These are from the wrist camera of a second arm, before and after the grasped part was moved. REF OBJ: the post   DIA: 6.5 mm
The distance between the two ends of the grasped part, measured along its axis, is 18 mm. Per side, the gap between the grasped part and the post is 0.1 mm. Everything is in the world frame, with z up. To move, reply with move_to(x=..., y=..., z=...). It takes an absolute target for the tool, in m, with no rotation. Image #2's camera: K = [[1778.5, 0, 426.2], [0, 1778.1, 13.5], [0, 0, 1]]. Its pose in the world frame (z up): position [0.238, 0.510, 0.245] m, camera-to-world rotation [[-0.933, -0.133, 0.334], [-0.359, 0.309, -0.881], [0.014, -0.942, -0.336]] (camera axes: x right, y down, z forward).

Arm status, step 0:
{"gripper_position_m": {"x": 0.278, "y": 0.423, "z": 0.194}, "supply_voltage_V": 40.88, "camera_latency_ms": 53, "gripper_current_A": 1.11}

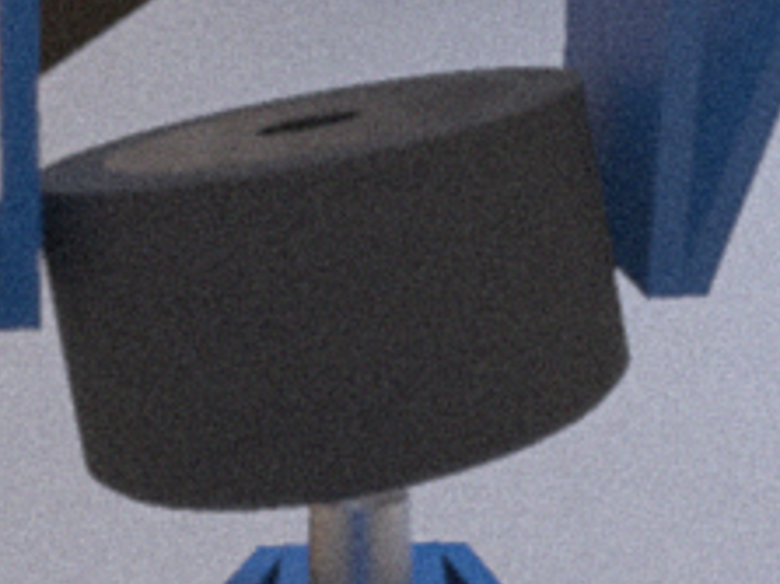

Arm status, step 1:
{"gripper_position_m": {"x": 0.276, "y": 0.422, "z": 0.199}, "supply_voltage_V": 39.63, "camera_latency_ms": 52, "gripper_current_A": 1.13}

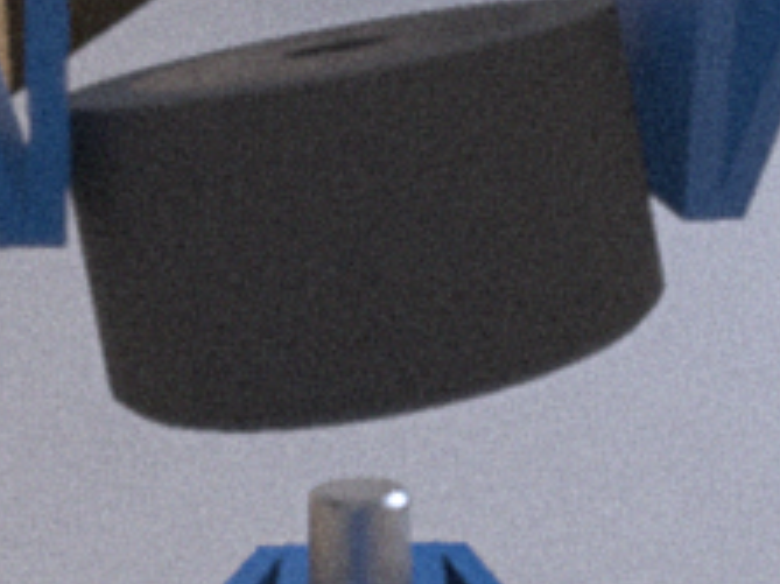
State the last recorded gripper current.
1.13 A
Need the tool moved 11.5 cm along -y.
move_to(x=0.276, y=0.307, z=0.199)
